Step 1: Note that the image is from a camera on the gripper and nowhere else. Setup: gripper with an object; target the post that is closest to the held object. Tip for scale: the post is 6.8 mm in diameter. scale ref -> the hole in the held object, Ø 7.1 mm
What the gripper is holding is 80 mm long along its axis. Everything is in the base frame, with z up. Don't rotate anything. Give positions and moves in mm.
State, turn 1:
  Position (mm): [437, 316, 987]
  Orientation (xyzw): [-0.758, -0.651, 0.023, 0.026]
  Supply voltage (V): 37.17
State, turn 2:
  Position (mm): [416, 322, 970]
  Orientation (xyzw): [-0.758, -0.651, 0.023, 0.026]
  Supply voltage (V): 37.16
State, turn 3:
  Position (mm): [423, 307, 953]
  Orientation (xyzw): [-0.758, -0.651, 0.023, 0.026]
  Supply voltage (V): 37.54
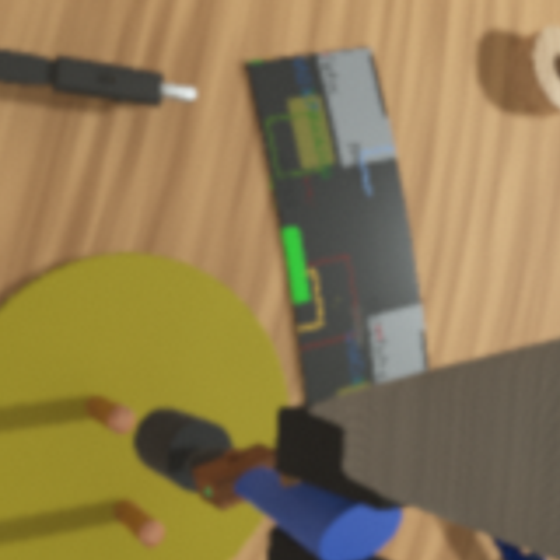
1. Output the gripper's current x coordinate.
423 mm

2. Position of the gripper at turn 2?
[416, 322, 970]

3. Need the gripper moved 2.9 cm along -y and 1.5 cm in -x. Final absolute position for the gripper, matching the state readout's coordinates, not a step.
[408, 278, 953]
